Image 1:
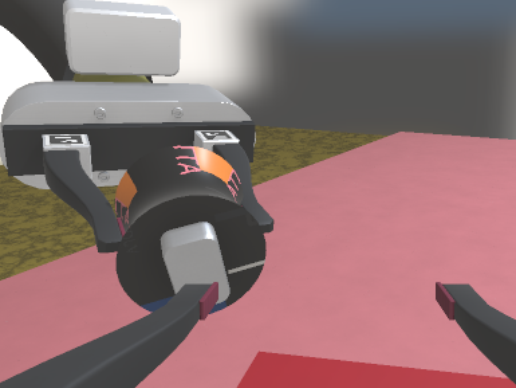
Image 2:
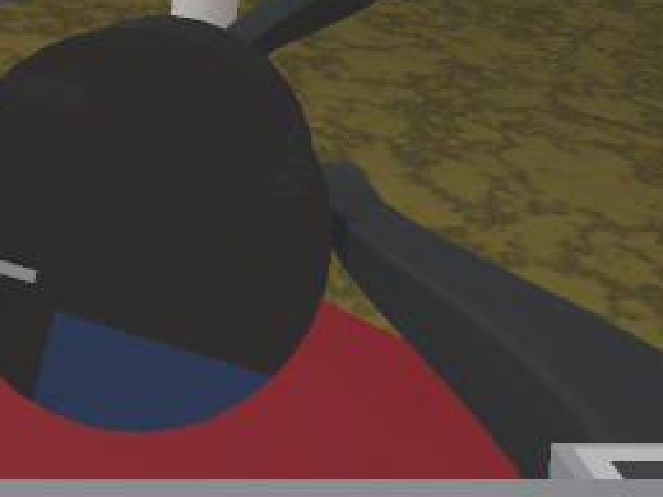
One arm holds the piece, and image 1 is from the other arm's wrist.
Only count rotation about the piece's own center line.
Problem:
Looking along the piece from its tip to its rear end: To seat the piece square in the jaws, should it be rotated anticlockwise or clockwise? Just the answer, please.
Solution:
Clockwise
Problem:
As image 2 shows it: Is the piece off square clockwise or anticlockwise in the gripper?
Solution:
Clockwise
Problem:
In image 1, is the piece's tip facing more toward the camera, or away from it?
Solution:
Toward
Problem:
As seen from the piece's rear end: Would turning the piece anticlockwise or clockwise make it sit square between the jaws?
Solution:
Anticlockwise
